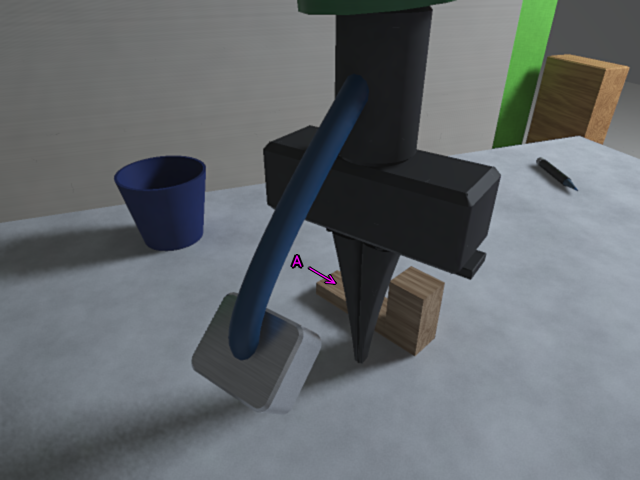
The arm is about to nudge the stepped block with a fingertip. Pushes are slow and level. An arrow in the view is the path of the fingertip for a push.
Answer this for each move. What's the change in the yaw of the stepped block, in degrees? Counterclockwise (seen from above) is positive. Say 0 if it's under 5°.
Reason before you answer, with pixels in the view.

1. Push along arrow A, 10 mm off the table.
Center of mass: (391, 306)
Path: (309, 268) to (334, 282)
The line of the push goes through the center of mass.
That leaves almost no lever to turn it.
Answer: 0
